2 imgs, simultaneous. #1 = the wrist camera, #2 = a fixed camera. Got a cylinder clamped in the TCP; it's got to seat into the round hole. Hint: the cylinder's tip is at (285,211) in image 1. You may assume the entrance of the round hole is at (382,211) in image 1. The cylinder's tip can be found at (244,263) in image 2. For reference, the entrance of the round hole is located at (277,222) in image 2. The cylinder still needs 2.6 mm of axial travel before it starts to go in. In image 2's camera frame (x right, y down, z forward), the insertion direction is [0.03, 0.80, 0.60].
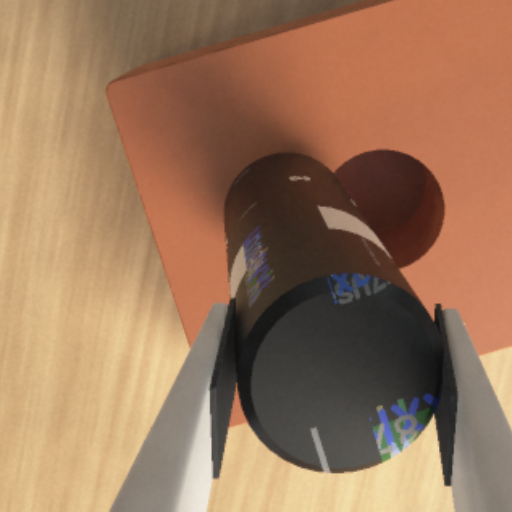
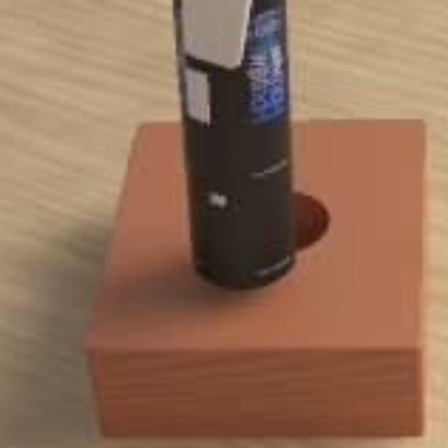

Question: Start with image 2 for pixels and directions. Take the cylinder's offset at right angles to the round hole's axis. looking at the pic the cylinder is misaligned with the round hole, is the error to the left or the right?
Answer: to the left

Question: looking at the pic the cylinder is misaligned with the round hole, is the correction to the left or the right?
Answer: to the right

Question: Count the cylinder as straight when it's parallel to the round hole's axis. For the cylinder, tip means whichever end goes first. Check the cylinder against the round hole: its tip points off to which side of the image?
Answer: Left

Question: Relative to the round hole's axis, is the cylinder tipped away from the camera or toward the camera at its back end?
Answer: away

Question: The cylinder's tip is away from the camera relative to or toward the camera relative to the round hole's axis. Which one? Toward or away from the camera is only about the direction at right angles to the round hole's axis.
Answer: toward

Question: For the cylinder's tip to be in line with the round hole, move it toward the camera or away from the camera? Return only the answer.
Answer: away
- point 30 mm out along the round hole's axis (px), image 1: (398,249)
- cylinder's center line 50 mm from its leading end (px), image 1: (311,284)
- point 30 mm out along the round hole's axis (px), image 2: (269,133)
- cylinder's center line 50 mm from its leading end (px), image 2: (235,99)
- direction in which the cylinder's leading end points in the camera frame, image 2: [0.00, 0.85, 0.52]
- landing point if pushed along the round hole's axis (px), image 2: (245,270)
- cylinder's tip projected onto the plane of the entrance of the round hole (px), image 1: (285,208)

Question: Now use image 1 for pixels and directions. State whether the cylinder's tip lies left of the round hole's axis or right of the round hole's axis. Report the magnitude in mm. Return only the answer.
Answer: left, 22.1 mm

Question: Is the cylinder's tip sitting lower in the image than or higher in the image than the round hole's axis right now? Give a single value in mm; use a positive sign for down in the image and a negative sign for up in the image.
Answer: -0.9

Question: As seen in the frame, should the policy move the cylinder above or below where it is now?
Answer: Below
